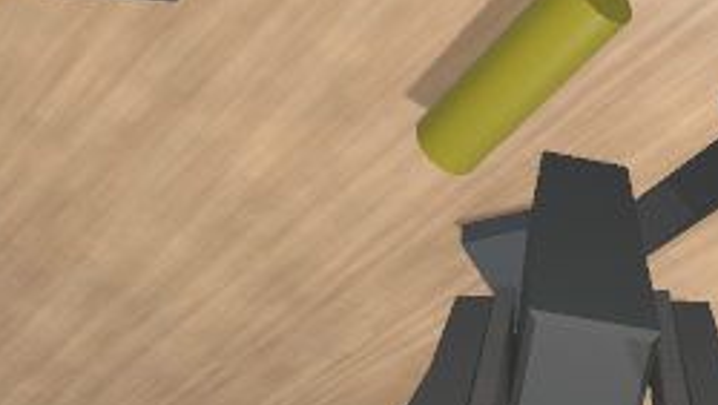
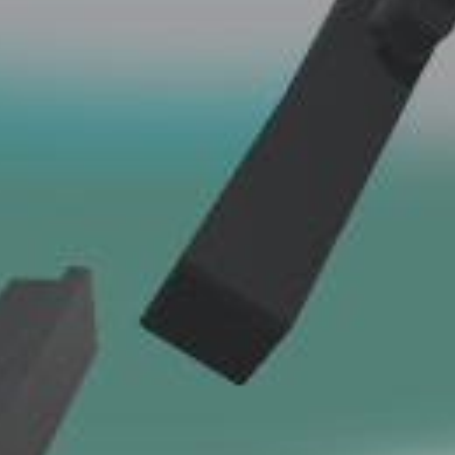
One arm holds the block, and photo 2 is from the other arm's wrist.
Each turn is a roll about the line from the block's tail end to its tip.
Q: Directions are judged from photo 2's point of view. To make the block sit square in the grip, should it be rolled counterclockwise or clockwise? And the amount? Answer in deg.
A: Clockwise, 9.9°

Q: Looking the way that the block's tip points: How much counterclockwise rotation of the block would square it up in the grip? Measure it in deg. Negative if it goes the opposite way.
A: 9.9
